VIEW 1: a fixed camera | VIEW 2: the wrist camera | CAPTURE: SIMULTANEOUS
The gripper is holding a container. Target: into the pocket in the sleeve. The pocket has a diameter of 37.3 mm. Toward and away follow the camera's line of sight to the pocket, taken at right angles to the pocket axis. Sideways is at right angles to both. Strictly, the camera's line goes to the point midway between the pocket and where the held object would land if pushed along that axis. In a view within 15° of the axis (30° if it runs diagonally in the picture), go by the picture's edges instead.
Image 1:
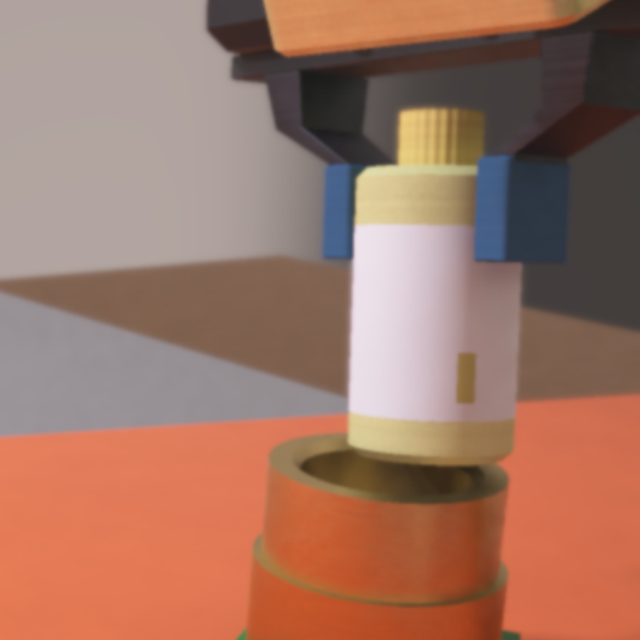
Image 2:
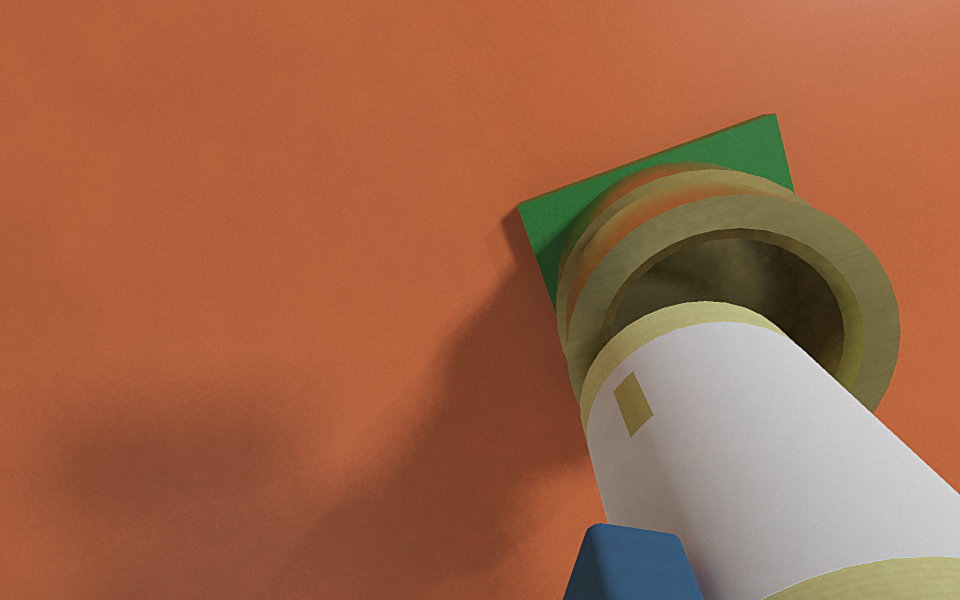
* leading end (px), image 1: x=429, y=455
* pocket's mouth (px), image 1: x=387, y=465
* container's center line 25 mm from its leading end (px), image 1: x=433, y=340
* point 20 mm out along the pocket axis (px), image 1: x=395, y=376
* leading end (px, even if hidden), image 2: x=685, y=394
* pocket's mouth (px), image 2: x=725, y=353
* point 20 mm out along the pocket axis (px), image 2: x=767, y=411
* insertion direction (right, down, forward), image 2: [0.14, -0.30, 0.95]
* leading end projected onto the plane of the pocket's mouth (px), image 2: x=682, y=387
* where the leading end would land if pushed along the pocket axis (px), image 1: x=428, y=466

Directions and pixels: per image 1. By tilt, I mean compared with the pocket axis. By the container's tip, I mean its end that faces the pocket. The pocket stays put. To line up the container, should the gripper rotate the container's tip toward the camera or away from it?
Rotate the tip 8.7° away from the camera.

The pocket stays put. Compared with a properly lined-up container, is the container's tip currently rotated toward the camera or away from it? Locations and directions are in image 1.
The tip is rotated 8.7° toward the camera.

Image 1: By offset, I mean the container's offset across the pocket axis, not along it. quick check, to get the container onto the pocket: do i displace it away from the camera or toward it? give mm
toward the camera, 2.5 mm

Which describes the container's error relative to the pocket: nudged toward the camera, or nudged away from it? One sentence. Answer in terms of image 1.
It's nudged away from the camera.

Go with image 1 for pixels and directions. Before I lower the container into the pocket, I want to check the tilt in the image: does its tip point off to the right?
Yes

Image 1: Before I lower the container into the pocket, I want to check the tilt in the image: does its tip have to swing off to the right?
No

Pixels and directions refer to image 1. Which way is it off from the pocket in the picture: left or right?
Right

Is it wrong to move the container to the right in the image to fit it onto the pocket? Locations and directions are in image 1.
Yes

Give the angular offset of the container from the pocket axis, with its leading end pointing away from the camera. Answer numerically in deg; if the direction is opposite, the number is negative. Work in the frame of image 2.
-8.8

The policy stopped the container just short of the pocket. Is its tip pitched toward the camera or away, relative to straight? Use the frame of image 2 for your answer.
Its tip is pitched toward the camera.

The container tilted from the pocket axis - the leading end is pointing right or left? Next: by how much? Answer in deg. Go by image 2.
left, 3.1 deg

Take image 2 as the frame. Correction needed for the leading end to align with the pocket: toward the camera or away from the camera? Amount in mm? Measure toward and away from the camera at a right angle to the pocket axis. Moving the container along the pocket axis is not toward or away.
toward, 2.3 mm

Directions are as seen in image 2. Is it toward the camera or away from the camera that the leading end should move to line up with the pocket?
toward
